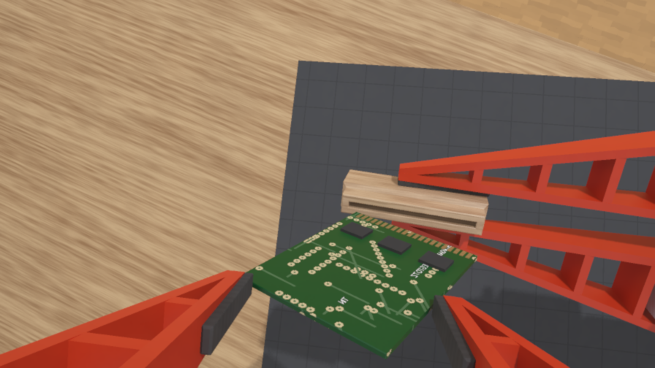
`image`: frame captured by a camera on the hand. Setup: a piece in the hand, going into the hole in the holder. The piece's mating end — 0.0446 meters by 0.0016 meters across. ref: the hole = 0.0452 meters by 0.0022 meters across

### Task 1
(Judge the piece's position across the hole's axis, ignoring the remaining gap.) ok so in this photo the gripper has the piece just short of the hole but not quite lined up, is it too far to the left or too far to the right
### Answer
too far to the right

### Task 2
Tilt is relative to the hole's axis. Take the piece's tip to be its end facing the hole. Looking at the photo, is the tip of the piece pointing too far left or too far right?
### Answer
It's pointing too far right.

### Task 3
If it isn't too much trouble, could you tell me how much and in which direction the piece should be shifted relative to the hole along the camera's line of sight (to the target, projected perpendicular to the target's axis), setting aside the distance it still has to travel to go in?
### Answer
2 mm toward the camera

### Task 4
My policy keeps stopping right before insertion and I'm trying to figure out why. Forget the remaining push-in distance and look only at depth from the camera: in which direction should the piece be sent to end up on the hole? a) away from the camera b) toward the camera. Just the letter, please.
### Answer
b
